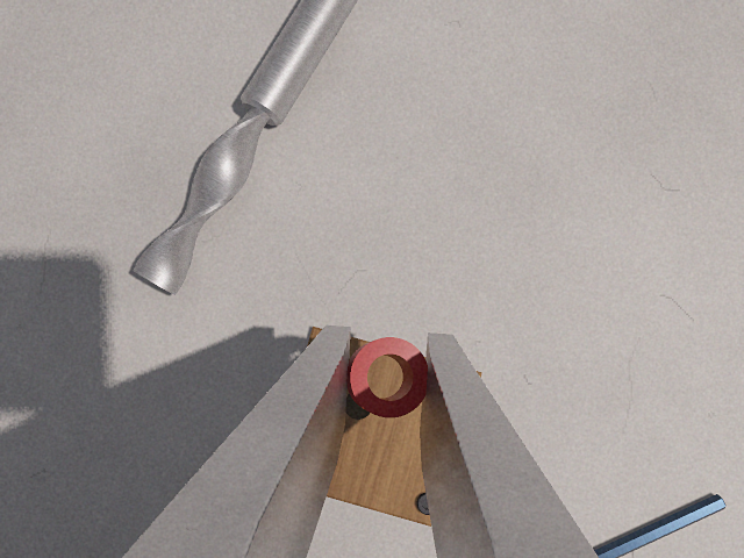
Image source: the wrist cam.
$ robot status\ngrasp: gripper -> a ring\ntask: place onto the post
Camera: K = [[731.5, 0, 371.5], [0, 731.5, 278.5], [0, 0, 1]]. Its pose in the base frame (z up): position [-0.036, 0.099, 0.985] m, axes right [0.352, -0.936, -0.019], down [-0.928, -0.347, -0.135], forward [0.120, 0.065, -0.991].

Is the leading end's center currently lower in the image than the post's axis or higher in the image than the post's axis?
higher
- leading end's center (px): [381, 376]
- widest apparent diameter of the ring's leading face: 74 px
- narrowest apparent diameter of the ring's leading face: 72 px
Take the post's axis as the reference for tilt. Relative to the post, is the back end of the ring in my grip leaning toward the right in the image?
Yes
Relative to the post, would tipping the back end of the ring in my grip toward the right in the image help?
No
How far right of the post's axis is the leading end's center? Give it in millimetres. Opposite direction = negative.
+5.0
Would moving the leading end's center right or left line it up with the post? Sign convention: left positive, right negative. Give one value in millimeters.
+5.0
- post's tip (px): [358, 404]
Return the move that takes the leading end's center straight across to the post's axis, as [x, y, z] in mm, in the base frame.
[-7.3, 2.6, 0.0]
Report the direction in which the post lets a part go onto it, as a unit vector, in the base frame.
[0.00, 0.00, -1.00]
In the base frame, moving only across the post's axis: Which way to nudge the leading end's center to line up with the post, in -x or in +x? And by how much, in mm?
-x, 7.3 mm
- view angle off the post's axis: 3°
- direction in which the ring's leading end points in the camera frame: [-0.11, 0.12, 0.99]
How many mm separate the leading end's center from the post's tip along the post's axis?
Can't tell exactly from nearly end-on: probably 0 to 12 mm. A look from the side would help.
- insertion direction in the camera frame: [0.02, 0.14, 0.99]
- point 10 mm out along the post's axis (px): [356, 406]
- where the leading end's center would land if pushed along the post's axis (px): [382, 376]
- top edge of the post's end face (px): [358, 390]
